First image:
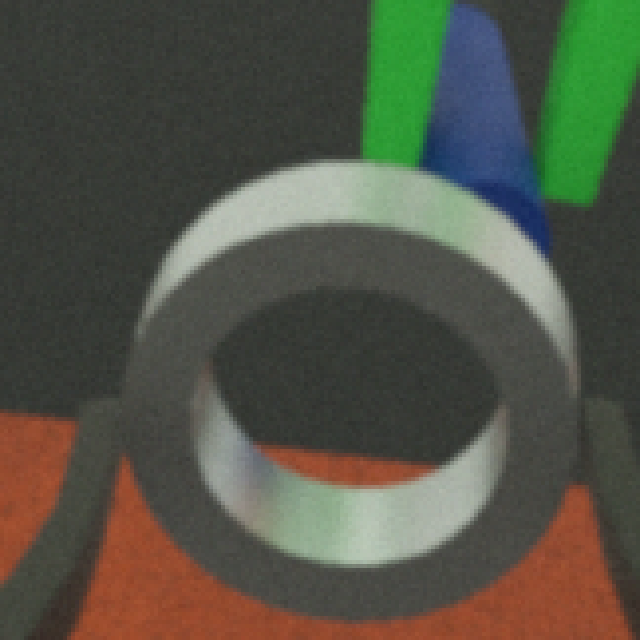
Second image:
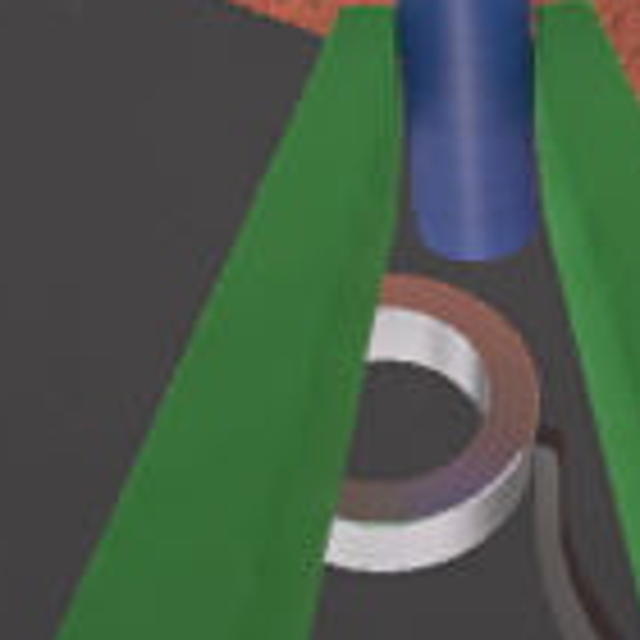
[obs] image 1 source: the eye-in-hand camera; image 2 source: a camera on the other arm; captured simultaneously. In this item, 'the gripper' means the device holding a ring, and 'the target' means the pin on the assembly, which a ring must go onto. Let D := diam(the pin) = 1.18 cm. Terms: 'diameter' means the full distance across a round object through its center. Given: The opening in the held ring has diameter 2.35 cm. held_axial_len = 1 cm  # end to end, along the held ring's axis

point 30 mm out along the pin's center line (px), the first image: [508, 377]
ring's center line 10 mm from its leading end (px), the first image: [348, 426]
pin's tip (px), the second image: [477, 218]
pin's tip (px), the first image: [485, 242]
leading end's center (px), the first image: [358, 359]
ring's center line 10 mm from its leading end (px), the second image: [384, 439]
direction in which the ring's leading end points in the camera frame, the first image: [0.07, -0.35, 0.93]
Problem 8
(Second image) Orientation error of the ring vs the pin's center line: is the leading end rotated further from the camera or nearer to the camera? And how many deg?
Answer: nearer, 7.1°
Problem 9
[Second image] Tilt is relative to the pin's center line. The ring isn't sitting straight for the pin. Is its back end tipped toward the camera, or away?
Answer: Away
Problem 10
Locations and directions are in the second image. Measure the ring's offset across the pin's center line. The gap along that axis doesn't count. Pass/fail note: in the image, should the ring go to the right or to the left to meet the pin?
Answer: To the right
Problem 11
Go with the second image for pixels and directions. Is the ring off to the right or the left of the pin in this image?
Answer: The left
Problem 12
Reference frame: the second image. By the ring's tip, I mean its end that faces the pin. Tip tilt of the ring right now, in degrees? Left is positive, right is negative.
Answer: -2.5°
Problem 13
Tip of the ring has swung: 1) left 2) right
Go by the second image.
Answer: 2
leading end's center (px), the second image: [381, 392]
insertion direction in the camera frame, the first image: [0.00, -0.25, 0.97]
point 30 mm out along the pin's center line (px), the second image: [488, 415]
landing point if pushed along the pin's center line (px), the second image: [358, 210]
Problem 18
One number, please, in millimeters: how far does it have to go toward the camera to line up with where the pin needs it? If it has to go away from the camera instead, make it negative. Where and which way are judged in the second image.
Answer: +2.8 mm
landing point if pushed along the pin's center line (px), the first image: [357, 237]
